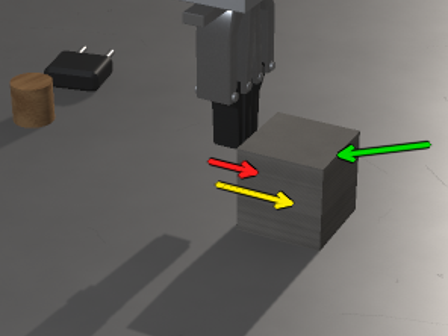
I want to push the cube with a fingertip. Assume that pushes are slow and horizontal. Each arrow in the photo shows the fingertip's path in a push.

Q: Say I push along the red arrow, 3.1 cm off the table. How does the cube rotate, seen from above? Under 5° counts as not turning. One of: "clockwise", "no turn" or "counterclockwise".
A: counterclockwise
